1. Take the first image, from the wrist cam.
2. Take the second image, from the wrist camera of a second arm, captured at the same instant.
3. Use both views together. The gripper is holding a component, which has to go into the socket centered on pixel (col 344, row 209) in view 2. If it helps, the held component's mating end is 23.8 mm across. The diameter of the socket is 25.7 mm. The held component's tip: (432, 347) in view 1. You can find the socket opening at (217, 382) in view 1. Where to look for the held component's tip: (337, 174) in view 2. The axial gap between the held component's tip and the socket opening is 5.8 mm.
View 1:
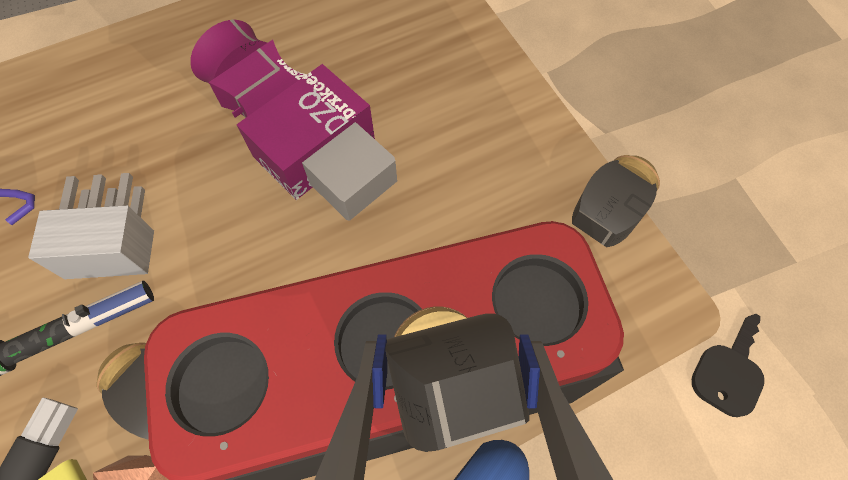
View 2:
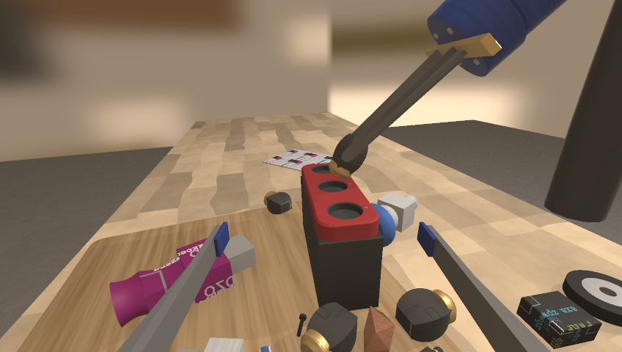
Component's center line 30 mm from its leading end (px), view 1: (462, 386)
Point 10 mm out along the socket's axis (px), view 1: (203, 375)
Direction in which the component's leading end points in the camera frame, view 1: [-0.20, -0.10, 0.97]
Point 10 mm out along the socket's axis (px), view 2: (345, 198)
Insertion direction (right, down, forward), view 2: [0.03, 0.93, 0.37]
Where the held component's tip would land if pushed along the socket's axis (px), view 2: (337, 180)
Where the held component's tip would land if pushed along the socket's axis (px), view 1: (432, 352)
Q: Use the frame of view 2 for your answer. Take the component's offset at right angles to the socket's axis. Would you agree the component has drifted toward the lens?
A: No
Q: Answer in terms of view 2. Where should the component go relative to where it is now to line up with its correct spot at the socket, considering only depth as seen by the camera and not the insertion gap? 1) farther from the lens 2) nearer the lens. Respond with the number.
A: 2
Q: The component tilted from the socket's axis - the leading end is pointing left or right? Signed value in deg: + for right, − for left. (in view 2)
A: -29.8
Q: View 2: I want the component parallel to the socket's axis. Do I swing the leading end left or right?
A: Right
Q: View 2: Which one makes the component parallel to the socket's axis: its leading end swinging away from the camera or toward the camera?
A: Away
